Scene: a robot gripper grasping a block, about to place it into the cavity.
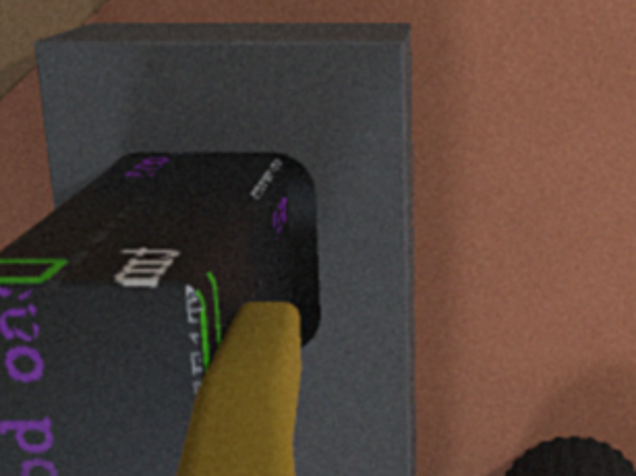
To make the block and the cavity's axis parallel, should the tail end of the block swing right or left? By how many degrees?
0°
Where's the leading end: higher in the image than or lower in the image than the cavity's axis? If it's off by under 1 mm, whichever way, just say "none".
Higher
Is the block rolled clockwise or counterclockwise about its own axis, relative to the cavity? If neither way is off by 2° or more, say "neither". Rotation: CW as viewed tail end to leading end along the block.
neither
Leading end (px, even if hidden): [205, 238]
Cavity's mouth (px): [214, 255]
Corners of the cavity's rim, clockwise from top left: [99, 152], [314, 152], [322, 352], [120, 352]
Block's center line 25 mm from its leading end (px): [170, 284]
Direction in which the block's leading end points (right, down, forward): [0.00, -0.34, 0.94]
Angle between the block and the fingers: 0°
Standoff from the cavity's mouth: 0.2 mm
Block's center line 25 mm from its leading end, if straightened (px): [170, 284]
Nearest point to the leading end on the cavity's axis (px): [213, 255]
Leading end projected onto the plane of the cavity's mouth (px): [205, 238]
